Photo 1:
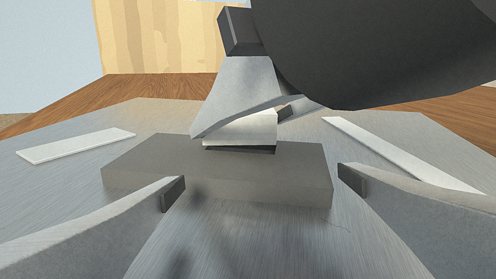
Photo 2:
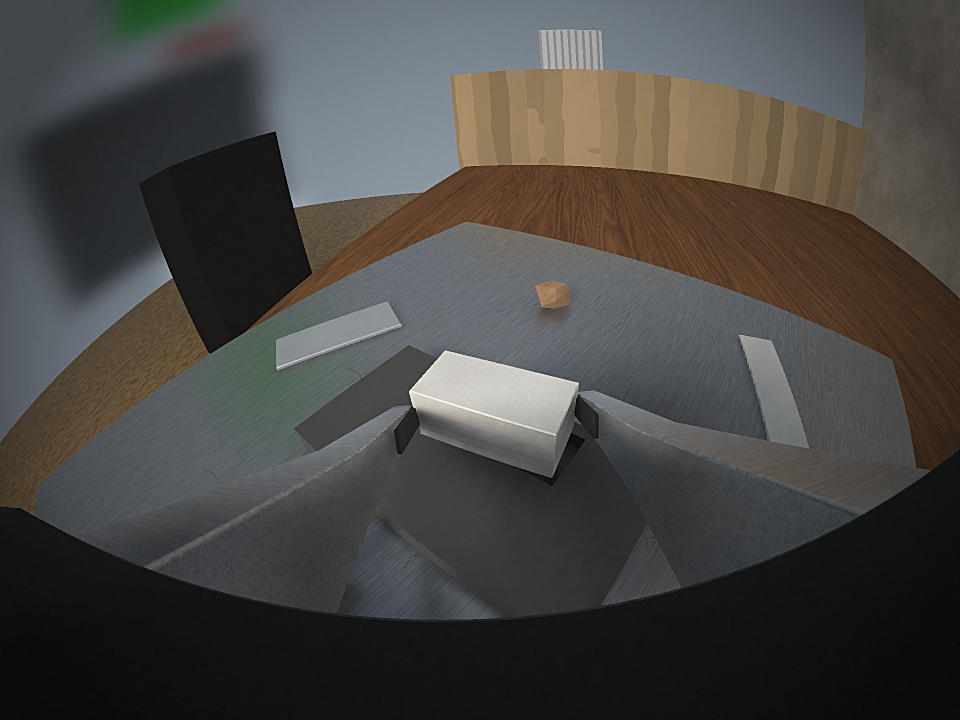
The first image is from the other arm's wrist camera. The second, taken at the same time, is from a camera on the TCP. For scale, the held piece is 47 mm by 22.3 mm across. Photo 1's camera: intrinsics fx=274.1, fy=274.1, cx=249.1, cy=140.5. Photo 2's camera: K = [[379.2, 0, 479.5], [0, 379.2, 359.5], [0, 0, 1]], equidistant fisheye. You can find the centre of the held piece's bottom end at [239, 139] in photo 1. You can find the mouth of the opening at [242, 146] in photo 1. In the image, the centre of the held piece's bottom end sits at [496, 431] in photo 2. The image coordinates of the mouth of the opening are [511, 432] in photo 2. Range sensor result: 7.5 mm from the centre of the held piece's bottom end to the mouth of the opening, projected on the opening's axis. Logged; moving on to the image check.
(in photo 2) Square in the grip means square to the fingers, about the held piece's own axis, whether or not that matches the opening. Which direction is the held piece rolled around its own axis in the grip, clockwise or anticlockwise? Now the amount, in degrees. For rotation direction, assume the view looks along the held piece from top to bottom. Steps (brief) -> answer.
Across its bottom, its midline runs from [437, 412] to [563, 451]
Square in the fingers, that would run from [427, 436] to [565, 425]
So it's rolled about 28° clockwise
So: 28 deg clockwise
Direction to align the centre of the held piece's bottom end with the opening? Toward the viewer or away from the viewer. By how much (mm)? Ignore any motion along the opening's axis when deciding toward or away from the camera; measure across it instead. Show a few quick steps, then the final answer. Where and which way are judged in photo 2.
Photo 2: bottom at [496, 431], opening at [511, 432]
Photo 1: bottom at [239, 139], opening at [242, 146]
Let g be the gap along the axis, d the offset away from photo 2's camera, and s the offset to the right in photo 2
s ≈ -5.3 mm
In photo 2 it looks 0.5 mm out along the axis: 0.65 g + 0.76 d + 0.02 s = 0.5
In photo 1 it looks 4.4 mm out along the axis: 0.94 g + 0.31 d + 0.17 s = 4.4
Solving: g = 7.5 mm, d = -5.6 mm
So: 5.6 mm away
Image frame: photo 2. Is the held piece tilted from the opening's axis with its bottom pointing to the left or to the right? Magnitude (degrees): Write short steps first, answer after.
Bottom at [496, 431]
20 mm back along its center line: [493, 388]
If it were straight, that would be at [493, 388]
The difference has a component of 0.0 px to the left
At about 3.33 px/mm, that's 0.0 / 3.33 = 0.0 mm
Its top leans asin(0.0 / 20) = 0° that way
So: 0 deg
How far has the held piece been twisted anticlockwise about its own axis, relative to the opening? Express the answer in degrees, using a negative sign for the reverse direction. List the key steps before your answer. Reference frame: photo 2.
Across its bottom, its midline runs from [437, 412] to [563, 451]
Matched to the opening, that would run from [445, 404] to [556, 463]
So it's rolled about 12° anticlockwise
So: 12
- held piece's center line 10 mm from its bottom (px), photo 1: [239, 125]
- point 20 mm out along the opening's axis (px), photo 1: [242, 118]
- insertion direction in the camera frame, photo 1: [-0.01, 0.94, 0.34]
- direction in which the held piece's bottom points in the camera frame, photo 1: [-0.01, 0.94, 0.34]
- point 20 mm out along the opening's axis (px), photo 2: [510, 392]
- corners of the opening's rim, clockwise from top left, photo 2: [441, 424], [480, 389], [585, 439], [551, 486]
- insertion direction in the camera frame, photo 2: [0.08, 0.78, 0.62]
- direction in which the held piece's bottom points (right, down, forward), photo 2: [0.08, 0.78, 0.62]
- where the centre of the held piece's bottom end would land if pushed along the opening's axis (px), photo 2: [497, 445]
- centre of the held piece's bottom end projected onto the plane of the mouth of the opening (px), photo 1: [239, 150]
